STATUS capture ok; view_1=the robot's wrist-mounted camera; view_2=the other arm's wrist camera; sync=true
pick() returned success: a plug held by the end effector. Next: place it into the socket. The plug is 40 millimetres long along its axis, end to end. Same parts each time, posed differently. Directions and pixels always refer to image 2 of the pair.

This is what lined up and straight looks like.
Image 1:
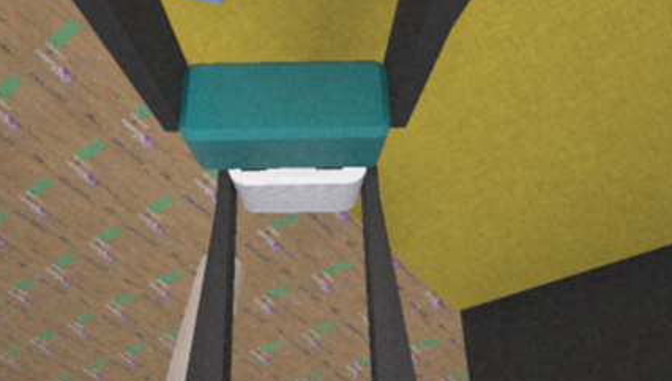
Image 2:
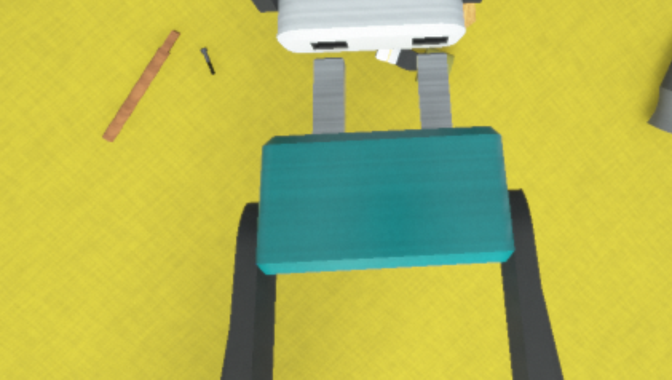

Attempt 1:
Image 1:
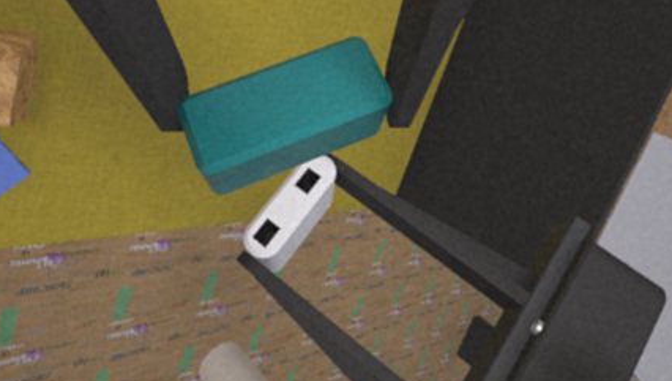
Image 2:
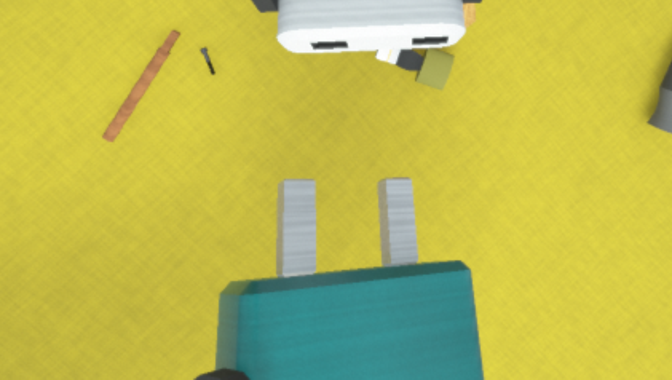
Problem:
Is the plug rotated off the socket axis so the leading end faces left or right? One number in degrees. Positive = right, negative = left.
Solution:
-2
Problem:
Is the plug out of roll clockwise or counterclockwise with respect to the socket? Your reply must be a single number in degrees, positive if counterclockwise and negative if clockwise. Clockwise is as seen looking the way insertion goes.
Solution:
-30
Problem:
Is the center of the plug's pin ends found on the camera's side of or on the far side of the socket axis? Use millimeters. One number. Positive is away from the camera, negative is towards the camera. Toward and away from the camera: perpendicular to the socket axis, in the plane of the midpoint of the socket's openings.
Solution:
5
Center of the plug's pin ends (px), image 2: [347, 179]
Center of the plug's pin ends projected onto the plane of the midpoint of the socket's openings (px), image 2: [346, 50]

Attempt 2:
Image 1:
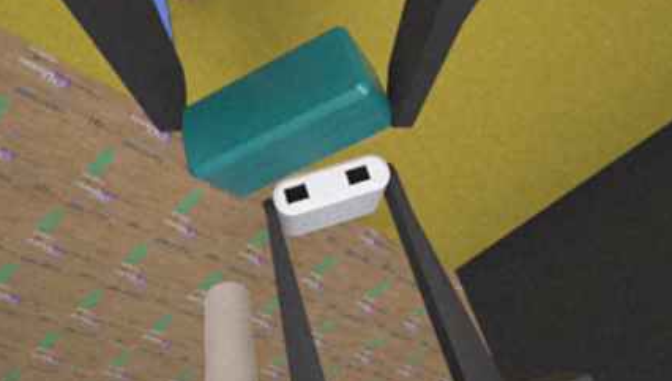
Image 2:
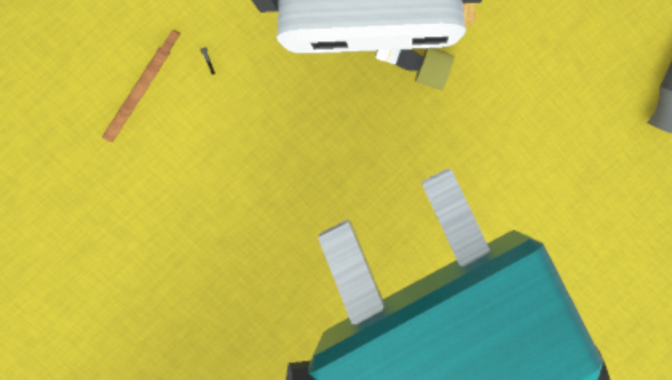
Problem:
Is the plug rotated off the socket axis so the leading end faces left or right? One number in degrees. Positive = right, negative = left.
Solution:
-23
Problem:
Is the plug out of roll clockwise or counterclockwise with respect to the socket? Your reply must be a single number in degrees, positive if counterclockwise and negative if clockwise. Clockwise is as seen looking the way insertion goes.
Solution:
1
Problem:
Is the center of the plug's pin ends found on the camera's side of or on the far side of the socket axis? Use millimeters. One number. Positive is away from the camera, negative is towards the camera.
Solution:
0
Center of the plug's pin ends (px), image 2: [385, 200]
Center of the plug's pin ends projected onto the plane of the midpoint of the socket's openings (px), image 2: [380, 43]
